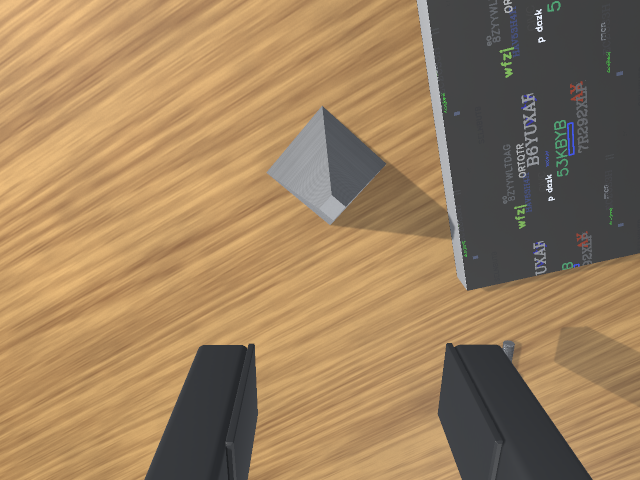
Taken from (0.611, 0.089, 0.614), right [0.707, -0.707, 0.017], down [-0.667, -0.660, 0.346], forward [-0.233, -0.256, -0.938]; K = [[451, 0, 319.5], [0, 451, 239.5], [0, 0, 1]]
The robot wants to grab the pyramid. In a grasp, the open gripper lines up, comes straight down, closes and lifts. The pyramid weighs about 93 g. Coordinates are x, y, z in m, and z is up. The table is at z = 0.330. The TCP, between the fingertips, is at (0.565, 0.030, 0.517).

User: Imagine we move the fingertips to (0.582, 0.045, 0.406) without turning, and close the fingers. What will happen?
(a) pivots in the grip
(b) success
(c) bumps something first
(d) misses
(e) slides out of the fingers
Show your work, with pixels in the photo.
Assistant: Open fingertips: (283, 190) and (385, 191)
Their height above the table: 0.076 m
Way in: clear.
The fingers overlap it by 0.014 m from their tips.
Width at the pads: 0.020 m
Once gripped, the pads press on it about 20° from head-on.
Weight: about 93 g
Center of mass: (327, 177), 0.001 m horizontally from the middle of where it's gripped
The pads can hold that.
Answer: b

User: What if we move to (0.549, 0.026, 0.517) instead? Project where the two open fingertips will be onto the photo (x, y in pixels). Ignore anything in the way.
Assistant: (227, 424) and (404, 423)

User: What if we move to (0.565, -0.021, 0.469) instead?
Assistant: (368, 375) and (490, 375)

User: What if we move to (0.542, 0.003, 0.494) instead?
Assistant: (279, 423) and (422, 422)

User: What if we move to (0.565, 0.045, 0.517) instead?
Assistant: (211, 344) and (403, 344)

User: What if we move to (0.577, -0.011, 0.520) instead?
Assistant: (400, 448) and (576, 447)

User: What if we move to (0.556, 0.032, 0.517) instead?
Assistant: (226, 395) and (409, 394)

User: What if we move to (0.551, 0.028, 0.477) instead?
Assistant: (247, 332) and (384, 331)
